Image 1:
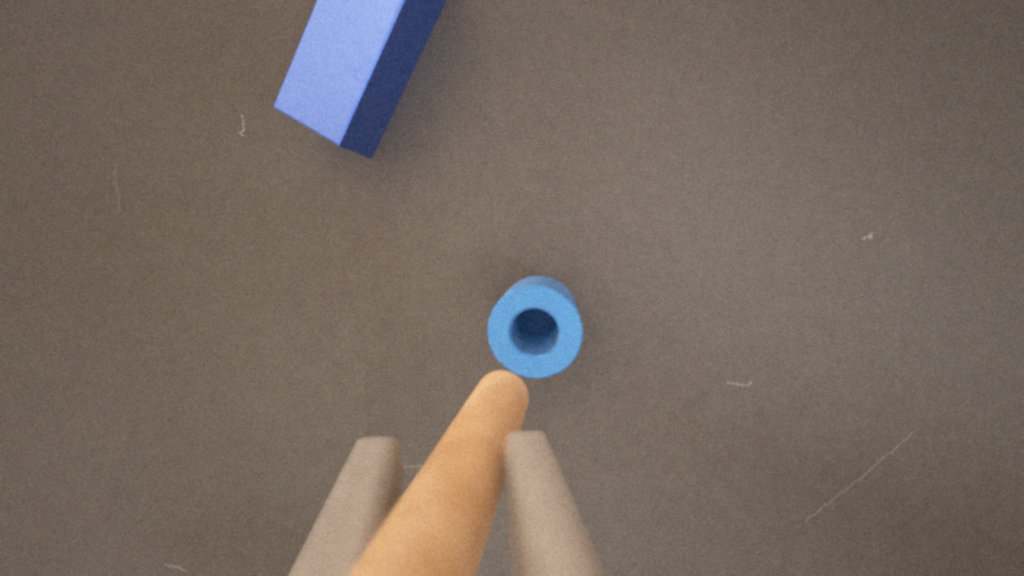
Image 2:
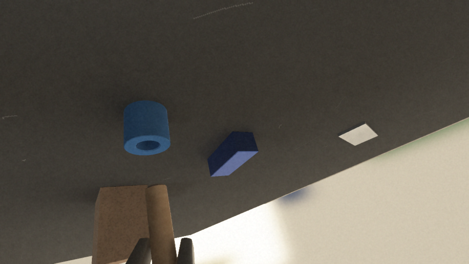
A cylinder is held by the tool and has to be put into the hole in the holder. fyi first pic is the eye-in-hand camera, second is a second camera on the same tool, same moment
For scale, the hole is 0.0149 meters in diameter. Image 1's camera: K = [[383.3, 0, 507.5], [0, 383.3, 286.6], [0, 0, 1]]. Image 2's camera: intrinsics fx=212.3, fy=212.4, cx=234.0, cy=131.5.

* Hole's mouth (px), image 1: [534, 332]
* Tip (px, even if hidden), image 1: [503, 393]
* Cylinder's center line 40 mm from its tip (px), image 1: [445, 515]
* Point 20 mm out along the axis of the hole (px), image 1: [529, 352]
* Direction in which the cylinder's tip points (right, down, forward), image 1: [0.18, -0.13, 0.98]
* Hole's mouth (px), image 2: [148, 146]
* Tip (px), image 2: [155, 186]
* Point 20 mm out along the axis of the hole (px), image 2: [149, 174]
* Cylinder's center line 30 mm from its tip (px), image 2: [162, 241]
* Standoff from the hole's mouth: 31 mm
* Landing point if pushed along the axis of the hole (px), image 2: [152, 140]
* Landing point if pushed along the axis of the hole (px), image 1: [516, 353]
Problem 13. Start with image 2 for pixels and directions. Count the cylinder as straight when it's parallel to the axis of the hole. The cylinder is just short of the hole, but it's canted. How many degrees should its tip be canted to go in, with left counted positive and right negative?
-3°
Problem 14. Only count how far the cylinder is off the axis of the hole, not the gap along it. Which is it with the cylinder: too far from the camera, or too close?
Too close to the camera, 8 mm.
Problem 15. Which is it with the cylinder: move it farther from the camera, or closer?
Move it farther from the camera, 8 mm.
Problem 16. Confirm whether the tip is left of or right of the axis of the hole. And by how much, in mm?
Right, 3 mm
